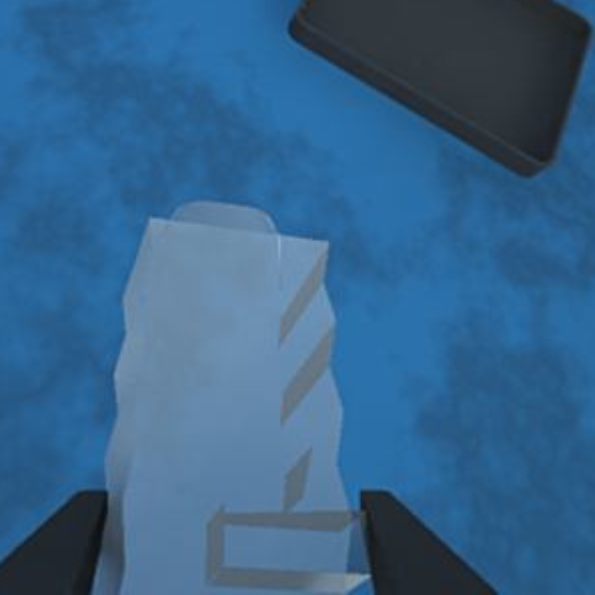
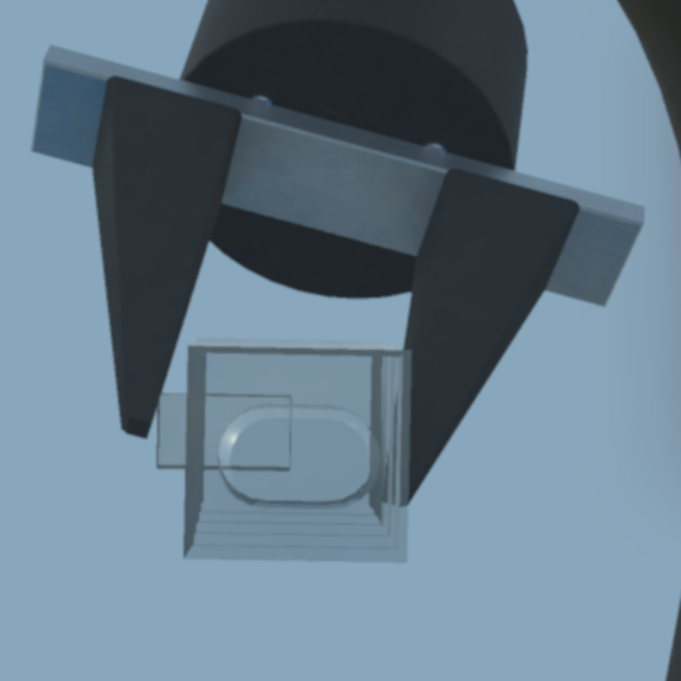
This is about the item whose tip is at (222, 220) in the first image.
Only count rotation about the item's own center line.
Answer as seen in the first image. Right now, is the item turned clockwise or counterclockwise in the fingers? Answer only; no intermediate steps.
clockwise
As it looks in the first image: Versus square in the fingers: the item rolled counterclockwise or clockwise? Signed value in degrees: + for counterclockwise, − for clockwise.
-14
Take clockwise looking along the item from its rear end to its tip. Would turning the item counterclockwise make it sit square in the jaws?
yes
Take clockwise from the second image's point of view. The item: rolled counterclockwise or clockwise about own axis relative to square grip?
counterclockwise
